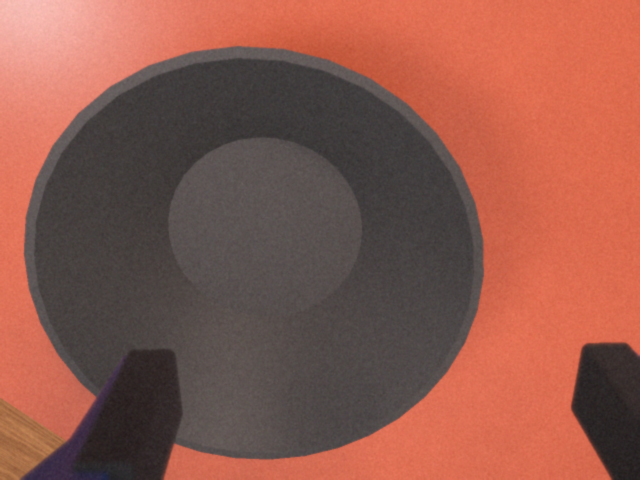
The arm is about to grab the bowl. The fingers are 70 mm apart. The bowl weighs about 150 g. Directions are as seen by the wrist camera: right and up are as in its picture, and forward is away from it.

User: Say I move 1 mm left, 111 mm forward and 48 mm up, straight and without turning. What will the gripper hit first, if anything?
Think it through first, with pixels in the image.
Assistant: Path of the gripper's tip: (377, 380) to (346, 173)
Height above the table: 154 mm to 33 mm
After 105 mm, a finger hits the bowl at (458, 167).
Answer: The bowl
